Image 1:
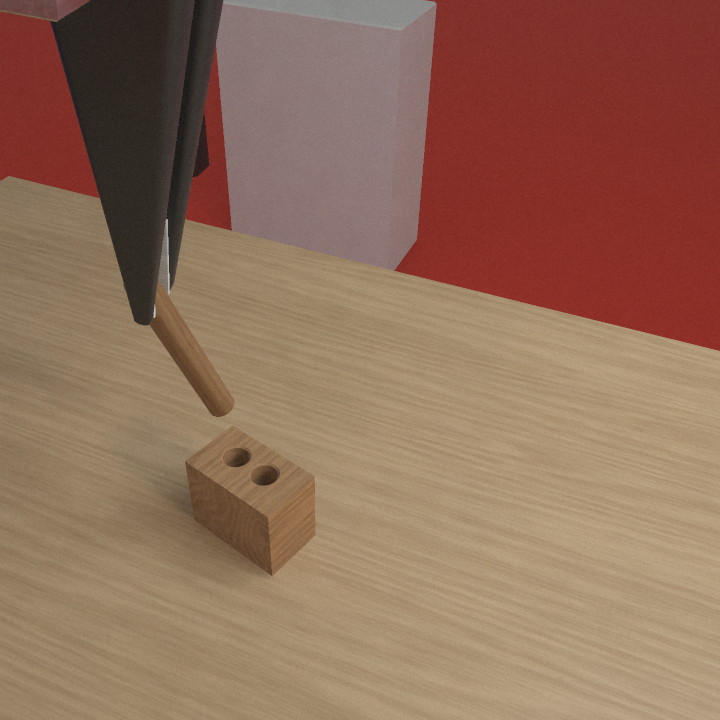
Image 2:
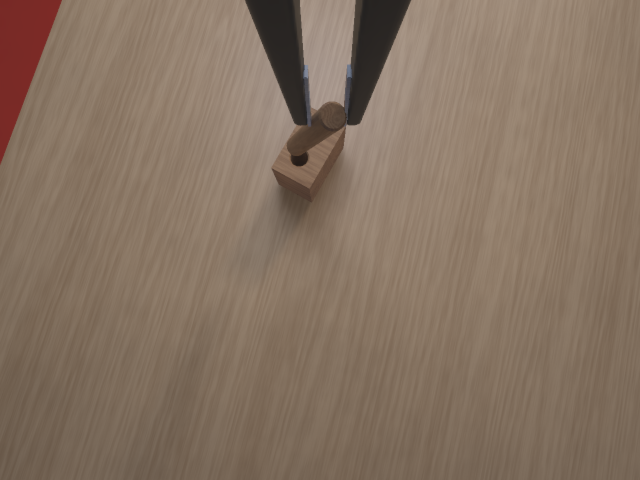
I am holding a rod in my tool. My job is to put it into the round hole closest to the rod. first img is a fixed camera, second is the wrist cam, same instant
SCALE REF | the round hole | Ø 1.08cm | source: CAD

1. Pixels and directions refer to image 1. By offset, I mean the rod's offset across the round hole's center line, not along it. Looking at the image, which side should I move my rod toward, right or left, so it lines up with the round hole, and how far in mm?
Right, 3.3 mm

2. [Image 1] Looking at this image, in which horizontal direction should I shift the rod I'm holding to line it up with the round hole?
To the right.

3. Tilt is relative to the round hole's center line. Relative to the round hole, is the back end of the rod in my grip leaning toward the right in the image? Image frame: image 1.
No

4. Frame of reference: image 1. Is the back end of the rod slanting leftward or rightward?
It slants leftward.

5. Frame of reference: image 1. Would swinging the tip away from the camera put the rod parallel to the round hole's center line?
no

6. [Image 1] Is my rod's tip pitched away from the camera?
Yes.
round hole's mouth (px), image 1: (236, 456)
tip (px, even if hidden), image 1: (222, 406)
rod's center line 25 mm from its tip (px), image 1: (197, 368)
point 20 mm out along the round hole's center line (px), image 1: (232, 419)
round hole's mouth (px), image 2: (299, 157)
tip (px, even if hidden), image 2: (296, 146)
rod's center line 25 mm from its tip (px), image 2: (305, 138)
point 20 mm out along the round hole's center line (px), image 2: (296, 144)
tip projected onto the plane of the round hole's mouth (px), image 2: (299, 163)
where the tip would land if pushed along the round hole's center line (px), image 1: (227, 455)
